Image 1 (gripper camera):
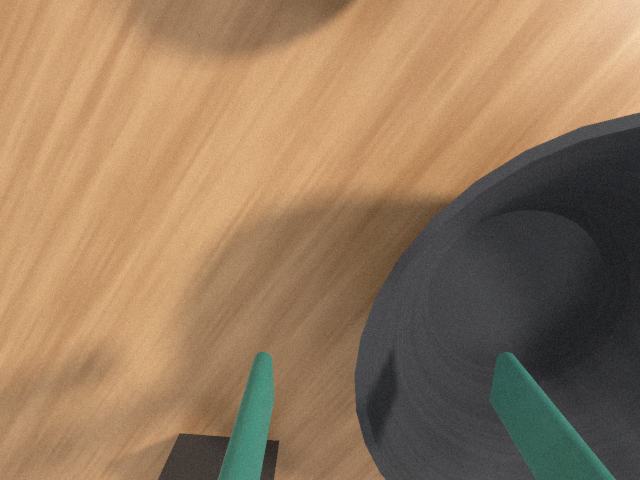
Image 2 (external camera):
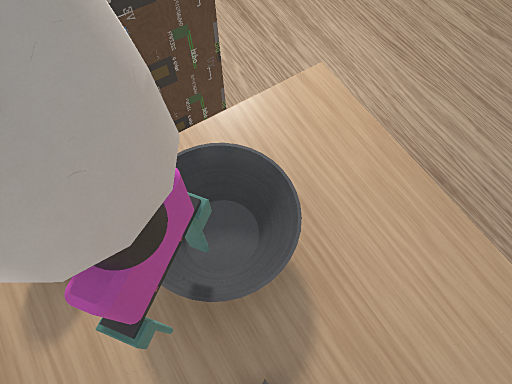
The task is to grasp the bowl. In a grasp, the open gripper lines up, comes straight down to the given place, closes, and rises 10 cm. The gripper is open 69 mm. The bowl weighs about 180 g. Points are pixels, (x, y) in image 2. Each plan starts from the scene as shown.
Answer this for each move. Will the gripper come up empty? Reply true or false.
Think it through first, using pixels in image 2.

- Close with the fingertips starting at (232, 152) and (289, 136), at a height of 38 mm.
Way in: a finger hits the bowl at (228, 146).
Answer: true

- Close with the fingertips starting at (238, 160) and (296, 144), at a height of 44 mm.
Way in: a finger hits the bowl at (235, 145).
Answer: true
